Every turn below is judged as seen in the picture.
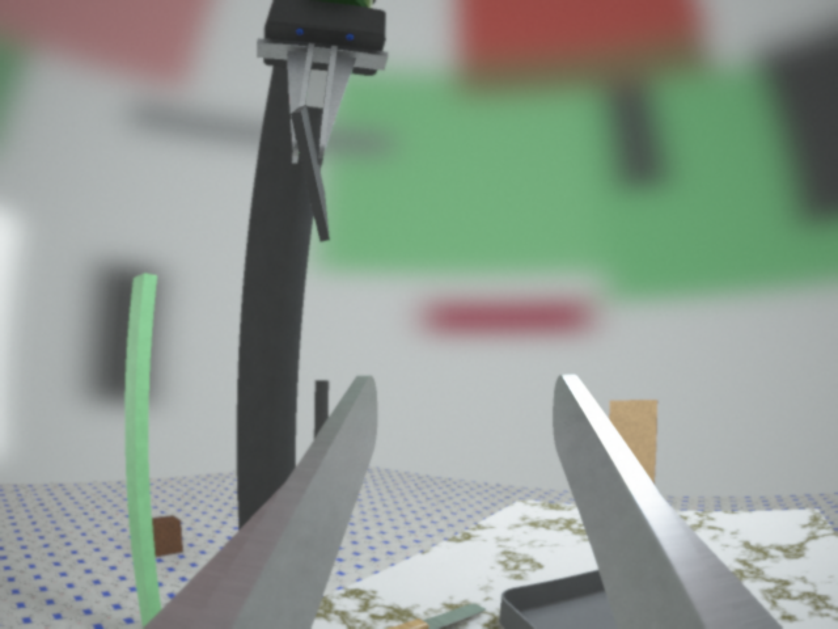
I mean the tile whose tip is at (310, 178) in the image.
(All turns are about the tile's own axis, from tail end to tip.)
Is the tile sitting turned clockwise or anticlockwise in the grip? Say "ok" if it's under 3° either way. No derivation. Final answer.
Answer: anticlockwise

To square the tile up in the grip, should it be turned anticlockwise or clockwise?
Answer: clockwise
